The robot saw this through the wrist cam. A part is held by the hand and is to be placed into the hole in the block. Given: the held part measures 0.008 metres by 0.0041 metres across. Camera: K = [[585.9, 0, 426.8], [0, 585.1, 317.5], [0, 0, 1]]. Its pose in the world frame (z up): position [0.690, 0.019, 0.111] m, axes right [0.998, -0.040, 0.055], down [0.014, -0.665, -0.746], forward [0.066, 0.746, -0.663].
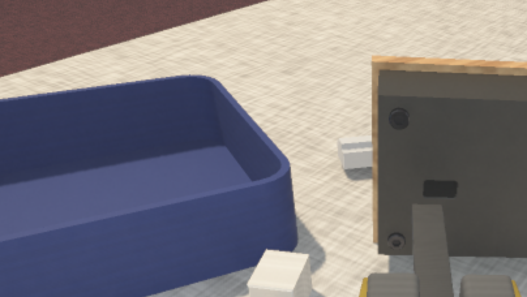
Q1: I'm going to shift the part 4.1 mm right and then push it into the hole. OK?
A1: No. Swing the part's tail end 2 degrees to the far side, pivoting on its leading end. Then make that move, and push it straight in.
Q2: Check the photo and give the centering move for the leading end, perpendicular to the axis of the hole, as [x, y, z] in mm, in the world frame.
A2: [4.0, 0.0, 1.0]
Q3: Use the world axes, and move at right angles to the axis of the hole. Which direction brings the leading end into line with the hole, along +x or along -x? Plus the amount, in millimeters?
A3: 4.0 mm +x
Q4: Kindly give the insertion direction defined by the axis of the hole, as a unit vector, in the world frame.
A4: [0.00, 1.00, 0.00]
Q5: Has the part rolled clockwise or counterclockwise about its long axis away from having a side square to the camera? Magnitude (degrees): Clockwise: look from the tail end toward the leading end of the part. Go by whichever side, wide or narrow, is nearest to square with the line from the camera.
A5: 7 degrees clockwise
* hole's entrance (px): (440, 189)
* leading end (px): (426, 210)
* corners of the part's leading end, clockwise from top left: (412, 203), (442, 204), (441, 217), (411, 217)
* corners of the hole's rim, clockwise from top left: (424, 180), (457, 181), (455, 198), (423, 197)
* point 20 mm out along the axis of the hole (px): (444, 229)
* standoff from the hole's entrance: 9.5 mm
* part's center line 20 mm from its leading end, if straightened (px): (430, 254)
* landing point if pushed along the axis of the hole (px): (425, 192)
